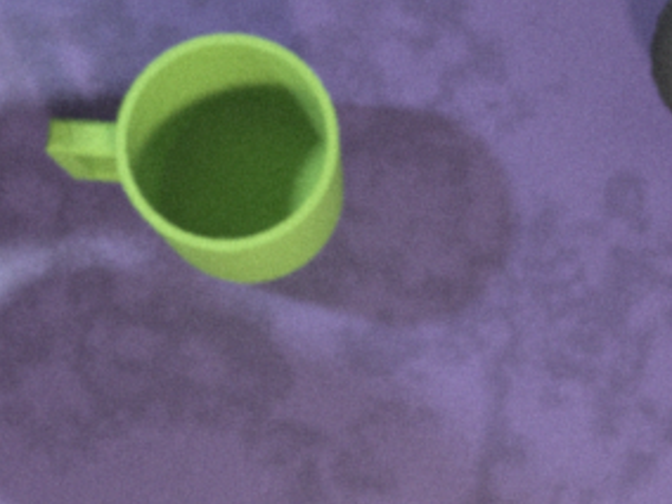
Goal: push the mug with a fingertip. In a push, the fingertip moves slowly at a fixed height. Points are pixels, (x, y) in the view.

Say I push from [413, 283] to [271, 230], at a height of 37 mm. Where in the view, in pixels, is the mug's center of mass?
[224, 168]

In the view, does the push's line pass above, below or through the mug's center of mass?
Below it

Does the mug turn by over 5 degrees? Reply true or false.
true
